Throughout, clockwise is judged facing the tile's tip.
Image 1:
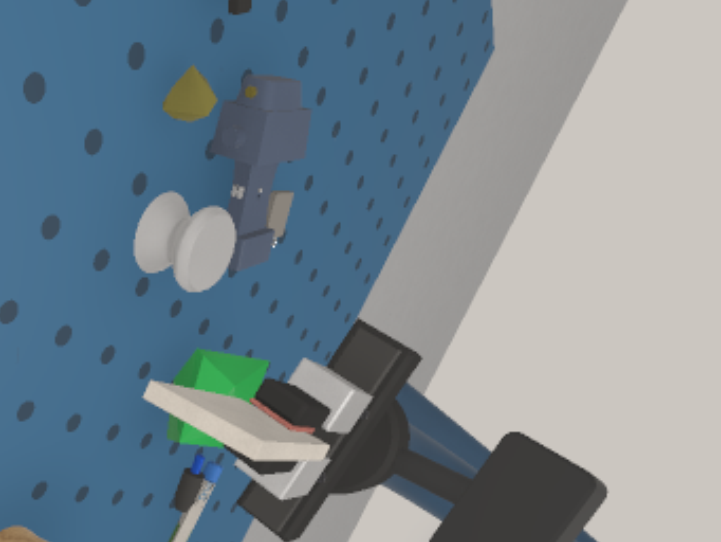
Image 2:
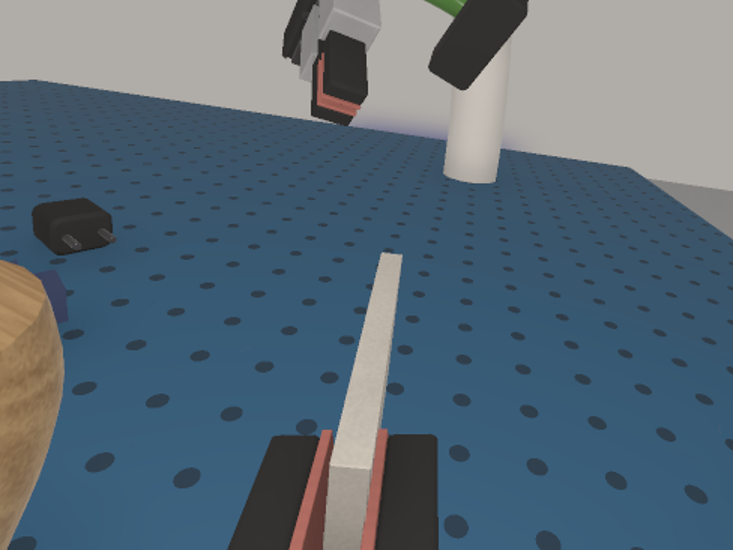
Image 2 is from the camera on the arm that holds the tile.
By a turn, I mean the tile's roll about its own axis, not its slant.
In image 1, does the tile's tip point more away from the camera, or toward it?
Toward

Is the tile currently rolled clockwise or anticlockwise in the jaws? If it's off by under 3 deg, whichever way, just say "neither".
Anticlockwise

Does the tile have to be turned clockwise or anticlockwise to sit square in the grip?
Clockwise
